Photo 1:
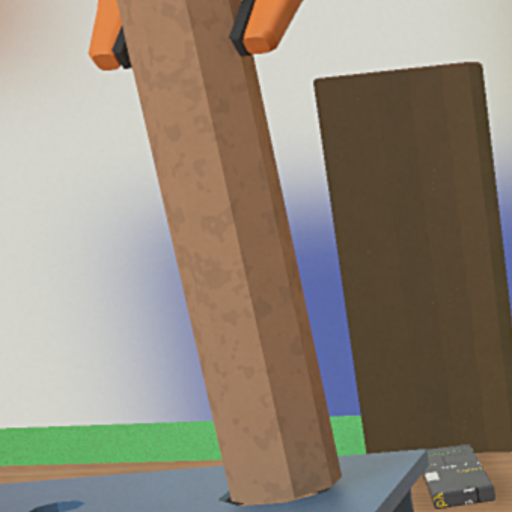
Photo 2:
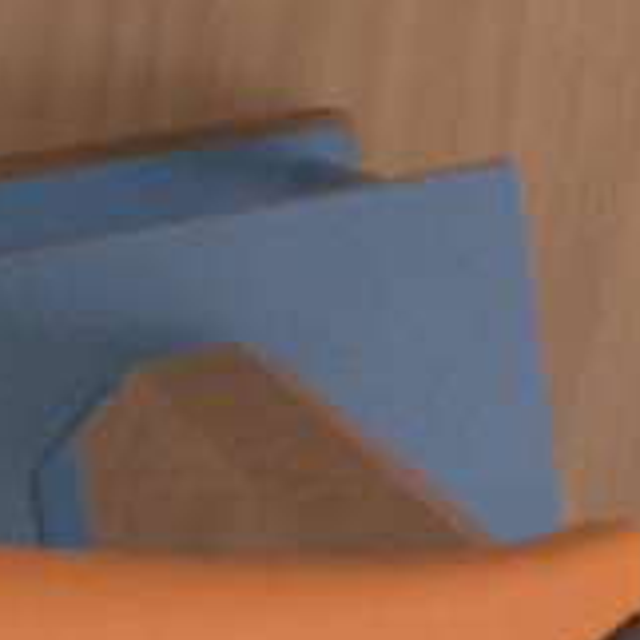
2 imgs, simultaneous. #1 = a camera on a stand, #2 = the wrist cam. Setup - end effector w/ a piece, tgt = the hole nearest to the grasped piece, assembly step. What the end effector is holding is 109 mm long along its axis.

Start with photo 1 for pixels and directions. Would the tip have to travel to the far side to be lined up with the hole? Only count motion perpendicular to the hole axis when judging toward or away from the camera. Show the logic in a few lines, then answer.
Photo 1: tip at (287, 488), hole at (278, 490)
Photo 2: tip at (200, 451), hole at (169, 487)
Let g be the gap along the axis, d the offset away from photo 1's camera, and s the offset to the right in photo 1
s ≈ 1.7 mm
In photo 1 it looks 0.0 mm out along the axis: 0.98 g + 0.22 d = 0.0
In photo 2 it looks 3.5 mm across the axis (right is positive): -0.98 d + 0.2 s = 3.5
Solving: g = 0.7 mm, d = -3.2 mm
=> yes
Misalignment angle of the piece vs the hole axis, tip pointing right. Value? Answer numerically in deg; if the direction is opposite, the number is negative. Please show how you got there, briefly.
Tip at (287, 488)
50 mm back along its center line: (226, 208)
If it were straight, that would be at (243, 206)
The difference has a component of 17.2 px left
At about 6.02 px/mm, that's 17.2 / 6.02 = 2.9 mm
Its rear end leans asin(2.9 / 50) = 3° that way, so its tip points right
=> 3
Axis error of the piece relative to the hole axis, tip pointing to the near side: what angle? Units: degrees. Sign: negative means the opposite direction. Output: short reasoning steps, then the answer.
If it were straight, the piece would be seen about 78° from end-on
It's seen about 79° from end-on
Its rear end leans 79 - 78 = 1° to the far side, so its tip points to the near side
=> 1
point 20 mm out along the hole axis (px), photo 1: (260, 381)
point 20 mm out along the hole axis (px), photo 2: (226, 546)
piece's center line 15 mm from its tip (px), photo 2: (245, 502)
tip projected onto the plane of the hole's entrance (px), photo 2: (198, 450)
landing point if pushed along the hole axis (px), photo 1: (288, 492)
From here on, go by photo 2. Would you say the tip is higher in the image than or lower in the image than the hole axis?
higher
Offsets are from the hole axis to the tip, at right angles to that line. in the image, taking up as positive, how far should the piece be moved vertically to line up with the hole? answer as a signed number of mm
-2.8 mm
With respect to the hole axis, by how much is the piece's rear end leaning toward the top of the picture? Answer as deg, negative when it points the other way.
-3
